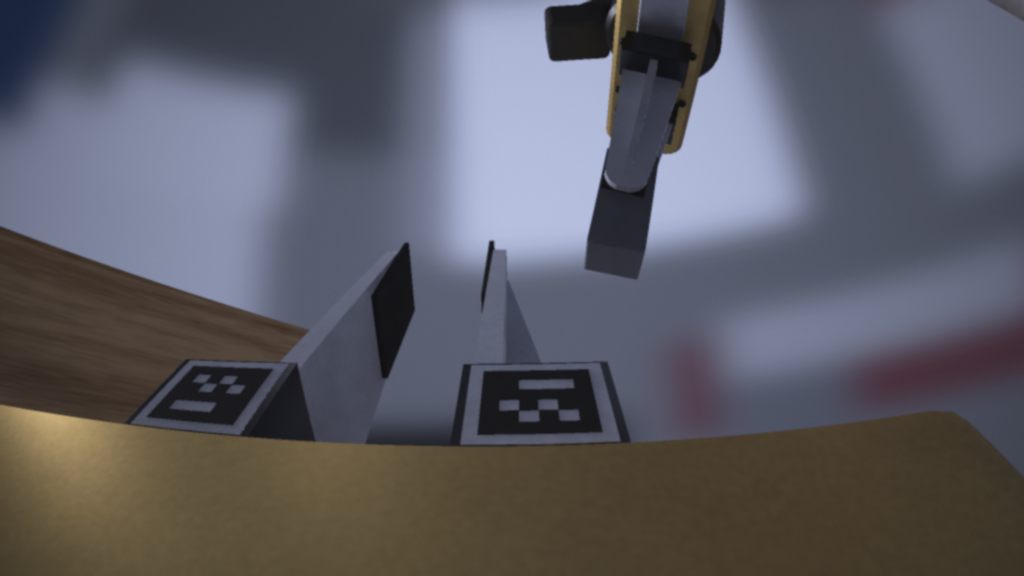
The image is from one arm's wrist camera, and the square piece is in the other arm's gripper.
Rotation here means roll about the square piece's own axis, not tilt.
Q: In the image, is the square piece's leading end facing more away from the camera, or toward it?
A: Toward
